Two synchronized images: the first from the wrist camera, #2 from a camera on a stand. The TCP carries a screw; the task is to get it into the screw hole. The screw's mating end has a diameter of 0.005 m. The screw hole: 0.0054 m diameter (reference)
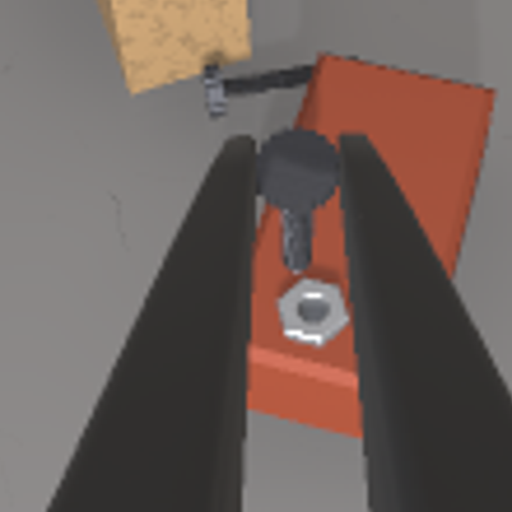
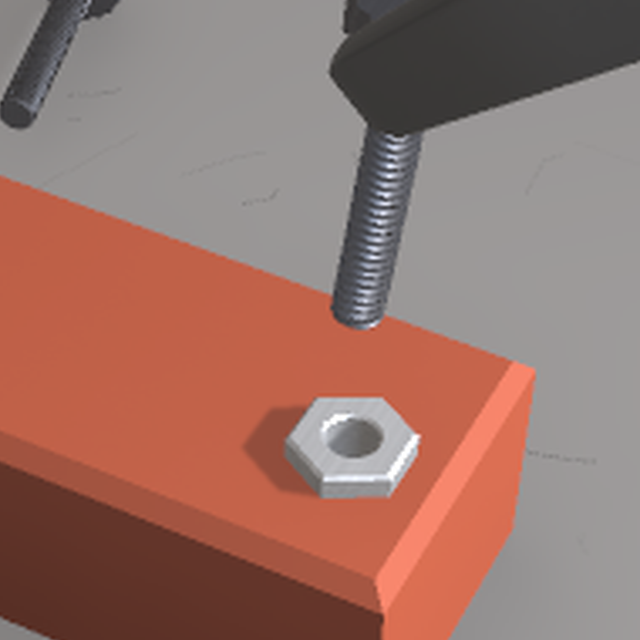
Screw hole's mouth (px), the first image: (312, 308)
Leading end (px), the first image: (297, 258)
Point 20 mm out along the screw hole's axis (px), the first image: (312, 254)
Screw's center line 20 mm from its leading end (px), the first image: (297, 208)
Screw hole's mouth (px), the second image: (352, 435)
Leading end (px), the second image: (356, 312)
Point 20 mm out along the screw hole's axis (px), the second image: (362, 281)
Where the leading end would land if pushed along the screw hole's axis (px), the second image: (347, 454)
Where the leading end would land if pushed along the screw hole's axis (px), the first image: (298, 308)
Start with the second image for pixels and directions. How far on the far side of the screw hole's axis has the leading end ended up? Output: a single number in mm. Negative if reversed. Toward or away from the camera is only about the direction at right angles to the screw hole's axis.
-2.6
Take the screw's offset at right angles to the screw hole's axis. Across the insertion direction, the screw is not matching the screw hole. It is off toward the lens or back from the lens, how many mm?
Toward the lens, 2.6 mm.
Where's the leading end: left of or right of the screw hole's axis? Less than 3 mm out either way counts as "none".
none
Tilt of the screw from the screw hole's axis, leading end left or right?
Left
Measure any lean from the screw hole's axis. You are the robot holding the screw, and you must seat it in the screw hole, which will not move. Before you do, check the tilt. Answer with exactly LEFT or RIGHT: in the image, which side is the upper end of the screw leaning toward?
RIGHT
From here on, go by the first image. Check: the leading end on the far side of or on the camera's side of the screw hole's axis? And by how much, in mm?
0.1 mm to the far side
